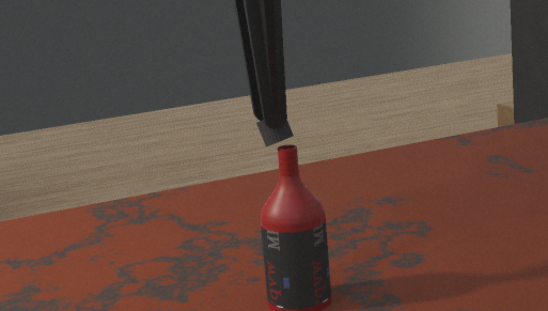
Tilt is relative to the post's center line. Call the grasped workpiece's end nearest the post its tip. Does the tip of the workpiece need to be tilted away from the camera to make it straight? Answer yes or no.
yes
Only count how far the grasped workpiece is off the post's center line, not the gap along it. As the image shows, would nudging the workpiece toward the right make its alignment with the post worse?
No
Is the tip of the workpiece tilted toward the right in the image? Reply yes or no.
yes
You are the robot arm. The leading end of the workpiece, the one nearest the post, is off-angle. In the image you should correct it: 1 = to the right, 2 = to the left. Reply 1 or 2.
2
